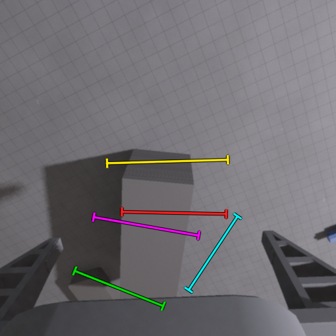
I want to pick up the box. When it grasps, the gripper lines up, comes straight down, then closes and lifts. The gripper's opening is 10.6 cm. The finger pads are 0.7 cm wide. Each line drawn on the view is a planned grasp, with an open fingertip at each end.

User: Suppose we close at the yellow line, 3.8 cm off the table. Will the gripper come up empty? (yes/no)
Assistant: yes
